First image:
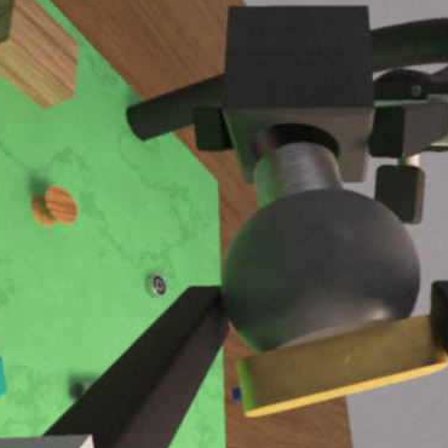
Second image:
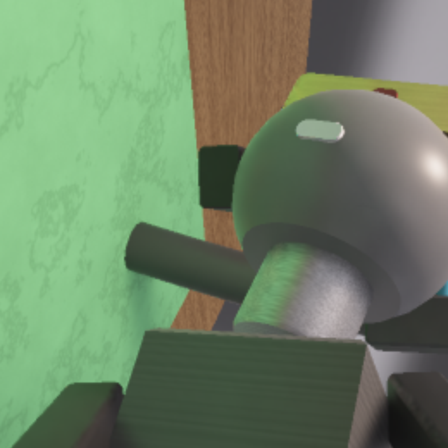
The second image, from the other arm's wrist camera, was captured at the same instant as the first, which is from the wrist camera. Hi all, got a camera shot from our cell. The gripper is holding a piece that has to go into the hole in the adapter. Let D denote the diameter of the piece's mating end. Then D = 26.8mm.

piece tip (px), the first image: [294, 167]
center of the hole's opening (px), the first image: [294, 152]
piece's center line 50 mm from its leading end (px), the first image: [330, 314]
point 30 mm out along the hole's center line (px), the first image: [294, 234]
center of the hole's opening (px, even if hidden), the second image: [272, 377]
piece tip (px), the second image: [284, 351]
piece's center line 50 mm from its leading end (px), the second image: [365, 178]
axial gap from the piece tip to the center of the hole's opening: 7.9 mm
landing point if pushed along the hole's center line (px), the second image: [277, 383]
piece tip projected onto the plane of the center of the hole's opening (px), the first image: [294, 146]
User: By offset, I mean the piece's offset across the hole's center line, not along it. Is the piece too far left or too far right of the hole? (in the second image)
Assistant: right
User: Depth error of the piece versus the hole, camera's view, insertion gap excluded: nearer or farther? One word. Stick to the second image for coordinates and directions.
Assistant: farther
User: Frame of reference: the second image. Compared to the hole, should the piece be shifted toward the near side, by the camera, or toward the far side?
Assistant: Toward the near side, 3.0 mm.
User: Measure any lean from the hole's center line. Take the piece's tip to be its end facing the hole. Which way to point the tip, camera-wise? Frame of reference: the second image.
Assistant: Toward the camera.
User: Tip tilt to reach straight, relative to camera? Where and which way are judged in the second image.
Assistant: 5° toward the camera.
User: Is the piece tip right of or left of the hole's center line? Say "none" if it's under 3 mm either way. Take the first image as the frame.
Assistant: none
